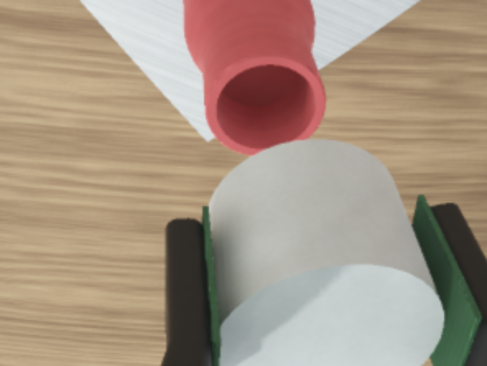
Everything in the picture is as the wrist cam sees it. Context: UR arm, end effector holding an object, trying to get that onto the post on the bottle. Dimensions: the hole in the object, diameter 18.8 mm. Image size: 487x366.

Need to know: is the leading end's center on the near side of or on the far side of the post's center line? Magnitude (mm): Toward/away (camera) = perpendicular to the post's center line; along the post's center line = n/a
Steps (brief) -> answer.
Leading end at [302, 215], post at [266, 108]
Gap along the axis ≈ 26.5 mm
Pushed straight on, it lands at [276, 98]
Its miss has a component of 7.5 px to the near side
Scale that way ≈ 5.75 px/mm
Offset = 7.5 / 5.75 = 1.3 mm
Final answer: 1.3 mm to the near side
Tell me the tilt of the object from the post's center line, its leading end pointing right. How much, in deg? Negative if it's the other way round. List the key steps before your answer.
Leading end at [302, 215]
10 mm back along its center line: [315, 275]
If it were straight, that would be at [315, 275]
The difference has a component of 0.0 px right
At about 9.61 px/mm, that's 0.0 / 9.61 = 0.0 mm
Its tail end leans asin(0.0 / 10) = 0° that way
Final answer: 0
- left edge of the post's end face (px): [206, 121]
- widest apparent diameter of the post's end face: 123 px
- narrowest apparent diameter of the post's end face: 102 px
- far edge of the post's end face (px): [276, 156]
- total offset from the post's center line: 2.2 mm
